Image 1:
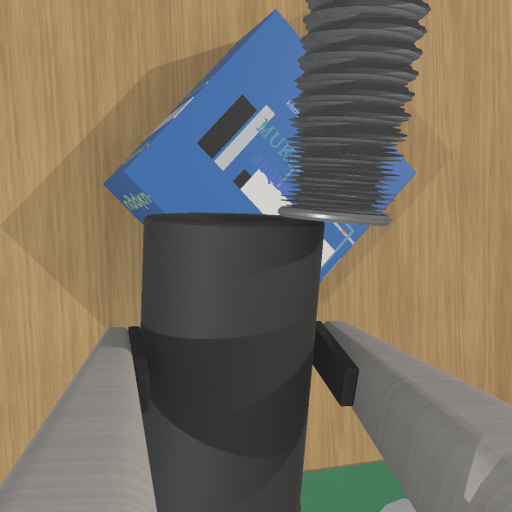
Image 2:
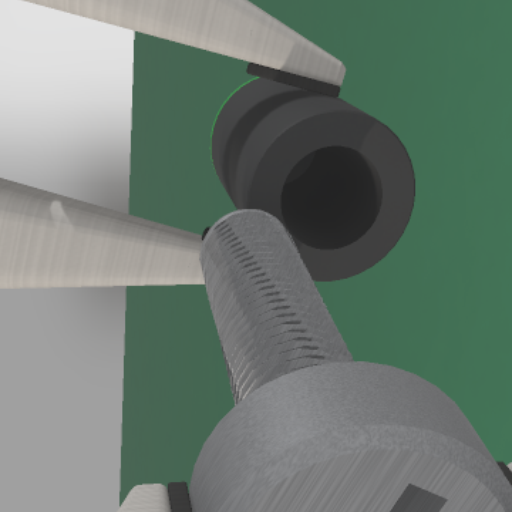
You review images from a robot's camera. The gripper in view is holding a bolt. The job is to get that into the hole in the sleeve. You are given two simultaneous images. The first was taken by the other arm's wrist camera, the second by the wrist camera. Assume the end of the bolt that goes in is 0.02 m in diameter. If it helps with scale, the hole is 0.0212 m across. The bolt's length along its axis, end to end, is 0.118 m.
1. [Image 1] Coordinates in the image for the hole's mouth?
(231, 218)

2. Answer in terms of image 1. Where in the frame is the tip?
(332, 220)

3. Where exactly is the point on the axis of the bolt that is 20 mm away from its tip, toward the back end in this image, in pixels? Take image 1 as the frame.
(350, 103)

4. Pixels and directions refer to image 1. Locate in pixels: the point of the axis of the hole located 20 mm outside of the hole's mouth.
(238, 113)

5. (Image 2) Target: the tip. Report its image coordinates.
(246, 253)

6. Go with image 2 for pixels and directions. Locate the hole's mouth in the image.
(331, 199)

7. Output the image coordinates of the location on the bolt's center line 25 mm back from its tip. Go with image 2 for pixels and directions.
(261, 294)

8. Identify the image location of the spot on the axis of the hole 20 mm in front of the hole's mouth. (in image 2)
(353, 220)

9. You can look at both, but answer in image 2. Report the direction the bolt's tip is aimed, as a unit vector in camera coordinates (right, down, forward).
[-0.03, -0.51, 0.86]

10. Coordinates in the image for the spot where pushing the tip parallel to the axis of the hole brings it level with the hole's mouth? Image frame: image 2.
(245, 252)

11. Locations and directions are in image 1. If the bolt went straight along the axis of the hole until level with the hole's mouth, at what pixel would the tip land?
(332, 224)

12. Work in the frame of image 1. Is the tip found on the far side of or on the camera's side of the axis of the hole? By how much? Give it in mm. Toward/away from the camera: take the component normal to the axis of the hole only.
camera's side, 9.4 mm

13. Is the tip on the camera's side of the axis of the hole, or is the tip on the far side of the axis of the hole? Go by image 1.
camera's side

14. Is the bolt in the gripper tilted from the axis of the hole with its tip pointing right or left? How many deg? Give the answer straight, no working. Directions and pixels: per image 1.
left, 3.6°

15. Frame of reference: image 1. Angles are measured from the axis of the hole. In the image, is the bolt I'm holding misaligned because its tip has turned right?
No

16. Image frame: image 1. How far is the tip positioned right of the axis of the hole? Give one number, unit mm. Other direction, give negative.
18.3
